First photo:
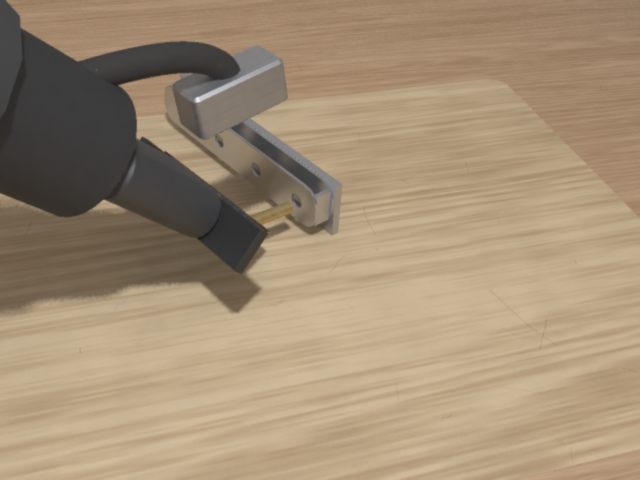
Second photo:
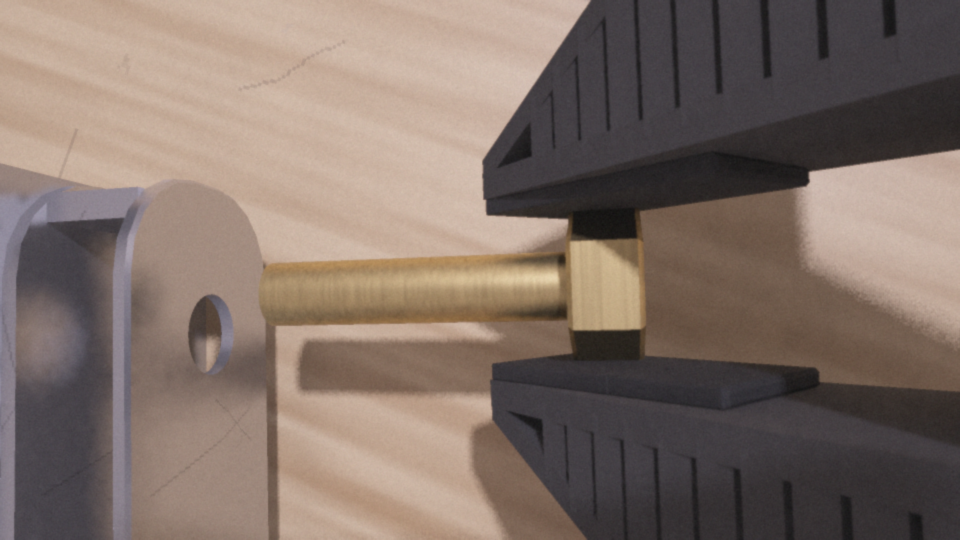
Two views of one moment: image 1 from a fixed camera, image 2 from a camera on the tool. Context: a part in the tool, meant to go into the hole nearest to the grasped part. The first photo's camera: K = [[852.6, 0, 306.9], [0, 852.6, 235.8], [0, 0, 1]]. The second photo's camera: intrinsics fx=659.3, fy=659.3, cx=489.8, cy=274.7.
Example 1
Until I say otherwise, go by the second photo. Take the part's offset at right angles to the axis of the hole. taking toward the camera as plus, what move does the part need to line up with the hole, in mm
-1.4 mm

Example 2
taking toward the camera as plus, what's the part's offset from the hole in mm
+1.4 mm

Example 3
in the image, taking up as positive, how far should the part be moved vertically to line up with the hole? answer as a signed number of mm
-4.1 mm

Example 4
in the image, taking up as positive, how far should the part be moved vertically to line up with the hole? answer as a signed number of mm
-4.1 mm

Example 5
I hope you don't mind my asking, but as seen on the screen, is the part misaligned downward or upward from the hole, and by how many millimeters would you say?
Upward, 4.1 mm

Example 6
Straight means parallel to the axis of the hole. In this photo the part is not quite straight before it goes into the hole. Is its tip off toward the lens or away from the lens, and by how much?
Away from the lens, 2°

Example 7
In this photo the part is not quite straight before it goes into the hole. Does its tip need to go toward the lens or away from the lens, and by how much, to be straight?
Toward the lens, 2°

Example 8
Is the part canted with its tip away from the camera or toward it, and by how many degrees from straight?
Tip away from the camera, 2°
